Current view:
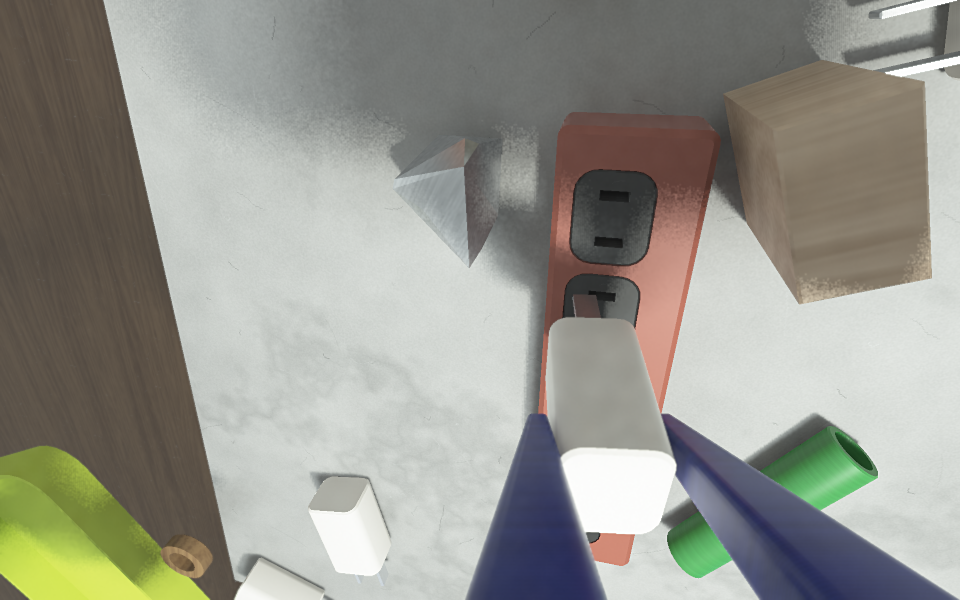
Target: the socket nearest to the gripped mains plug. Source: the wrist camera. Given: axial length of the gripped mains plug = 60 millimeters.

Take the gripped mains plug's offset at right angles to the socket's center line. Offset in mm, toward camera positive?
1.2 mm
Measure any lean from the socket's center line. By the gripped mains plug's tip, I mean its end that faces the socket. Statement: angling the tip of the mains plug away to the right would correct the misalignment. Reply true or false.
true
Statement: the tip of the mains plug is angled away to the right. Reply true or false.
false
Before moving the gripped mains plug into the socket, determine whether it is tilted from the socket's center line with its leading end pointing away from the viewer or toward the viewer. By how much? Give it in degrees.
4.8° toward
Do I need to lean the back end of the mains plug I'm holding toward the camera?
Yes.
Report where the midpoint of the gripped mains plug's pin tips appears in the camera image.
(581, 314)
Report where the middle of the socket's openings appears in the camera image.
(599, 315)
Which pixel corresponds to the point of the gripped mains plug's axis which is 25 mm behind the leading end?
(591, 372)
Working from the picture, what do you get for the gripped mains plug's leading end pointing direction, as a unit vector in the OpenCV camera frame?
[0.07, -0.55, 0.83]
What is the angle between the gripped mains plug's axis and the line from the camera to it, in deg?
35.3
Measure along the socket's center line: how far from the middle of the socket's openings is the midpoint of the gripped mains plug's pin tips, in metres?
0.0024 m
